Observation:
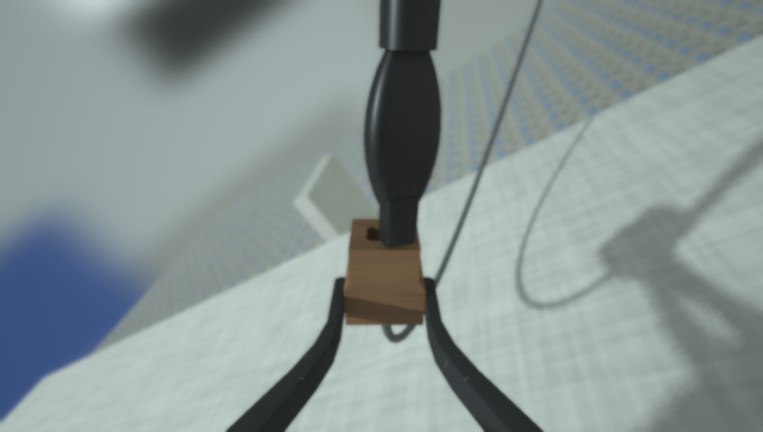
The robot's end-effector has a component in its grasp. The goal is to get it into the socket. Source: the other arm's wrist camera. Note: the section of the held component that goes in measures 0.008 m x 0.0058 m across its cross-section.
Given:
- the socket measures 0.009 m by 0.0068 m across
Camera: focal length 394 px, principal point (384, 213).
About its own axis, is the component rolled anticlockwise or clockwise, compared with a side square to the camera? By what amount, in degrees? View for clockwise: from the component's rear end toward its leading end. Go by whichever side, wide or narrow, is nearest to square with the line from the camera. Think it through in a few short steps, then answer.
Across its leading end, its midline runs from (381, 242) to (412, 237)
Square to the camera, that would run from (380, 239) to (413, 241)
So it's rolled about 25° anticlockwise
Final answer: 25° anticlockwise
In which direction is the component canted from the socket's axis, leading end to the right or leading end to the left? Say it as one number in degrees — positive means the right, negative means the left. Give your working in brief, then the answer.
Leading end at (396, 240)
30 mm back along its center line: (404, 112)
If it were straight, that would be at (399, 113)
The difference has a component of 5.0 px to the right
At about 4.96 px/mm, that's 5.0 / 4.96 = 1.0 mm
Its rear end leans asin(1.0 / 30) = 2° that way, so its leading end points to the left
Final answer: -2
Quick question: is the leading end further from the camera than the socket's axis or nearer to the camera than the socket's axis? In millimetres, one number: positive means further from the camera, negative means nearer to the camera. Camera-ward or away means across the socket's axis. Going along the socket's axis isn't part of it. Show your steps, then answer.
Leading end at (396, 240), socket at (384, 233)
Gap along the axis ≈ 1.7 mm
Pushed straight in, it lands at (396, 246)
Its miss has a component of 12.6 px nearer to the camera
Scale that way ≈ 2.2 px/mm
Offset = 12.6 / 2.2 = 5.7 mm
Final answer: -5.7
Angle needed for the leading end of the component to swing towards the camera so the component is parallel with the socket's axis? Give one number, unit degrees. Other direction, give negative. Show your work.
If it were straight, the component would be seen about 57° from end-on
It's seen about 60° from end-on
Its rear end leans 60 - 57 = 3° further from the camera, so its leading end points nearer to the camera
Final answer: -3
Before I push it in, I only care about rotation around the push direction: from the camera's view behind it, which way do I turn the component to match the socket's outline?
Clockwise
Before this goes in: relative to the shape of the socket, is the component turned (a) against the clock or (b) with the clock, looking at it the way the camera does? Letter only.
a
